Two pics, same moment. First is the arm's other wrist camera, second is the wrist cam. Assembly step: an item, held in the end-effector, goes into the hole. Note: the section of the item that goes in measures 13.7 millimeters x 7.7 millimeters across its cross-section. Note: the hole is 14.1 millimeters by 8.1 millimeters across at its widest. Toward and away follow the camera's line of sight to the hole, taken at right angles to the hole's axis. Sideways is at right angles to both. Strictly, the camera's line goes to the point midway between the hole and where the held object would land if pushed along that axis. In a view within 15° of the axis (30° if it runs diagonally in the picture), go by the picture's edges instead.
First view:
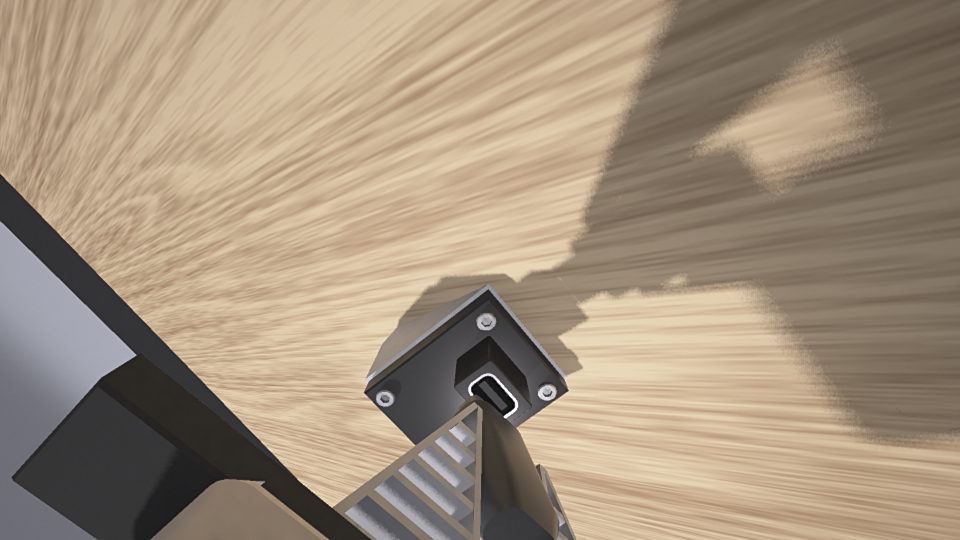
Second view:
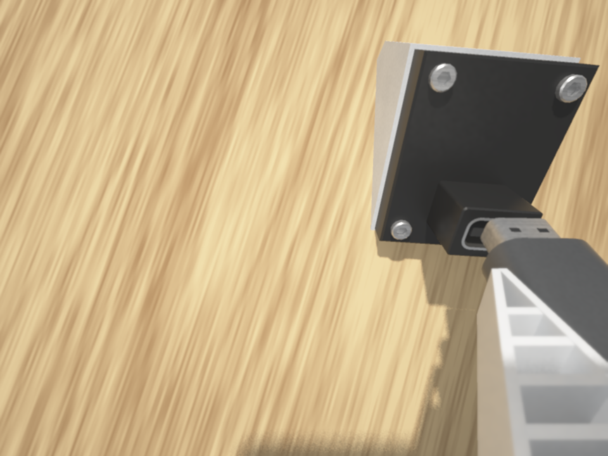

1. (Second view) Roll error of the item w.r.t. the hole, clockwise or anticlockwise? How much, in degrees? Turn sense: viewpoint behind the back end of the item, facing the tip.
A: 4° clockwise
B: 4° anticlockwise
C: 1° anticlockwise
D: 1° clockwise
B
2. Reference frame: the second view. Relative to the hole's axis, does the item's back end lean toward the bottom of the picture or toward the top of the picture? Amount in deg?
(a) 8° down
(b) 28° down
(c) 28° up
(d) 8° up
a
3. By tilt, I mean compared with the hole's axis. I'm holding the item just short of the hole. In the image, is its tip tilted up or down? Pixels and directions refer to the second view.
Up
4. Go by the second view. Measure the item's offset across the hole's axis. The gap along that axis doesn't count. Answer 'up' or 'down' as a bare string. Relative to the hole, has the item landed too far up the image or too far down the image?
up
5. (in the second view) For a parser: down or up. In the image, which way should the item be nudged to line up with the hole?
down
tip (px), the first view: (481,416)
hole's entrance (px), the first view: (493,397)
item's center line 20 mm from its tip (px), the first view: (493,455)
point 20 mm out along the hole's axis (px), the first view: (495,439)
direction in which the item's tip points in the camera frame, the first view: [-0.14, -0.16, 0.98]
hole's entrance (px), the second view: (493,235)
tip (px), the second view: (512,230)
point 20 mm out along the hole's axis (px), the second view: (542,286)
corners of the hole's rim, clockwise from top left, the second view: (472,219), (527,223), (514,250), (461,246)
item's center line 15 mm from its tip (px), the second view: (546,278)
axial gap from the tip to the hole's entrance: 5.2 mm
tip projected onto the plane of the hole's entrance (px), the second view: (501,219)
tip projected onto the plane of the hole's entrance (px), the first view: (481,406)
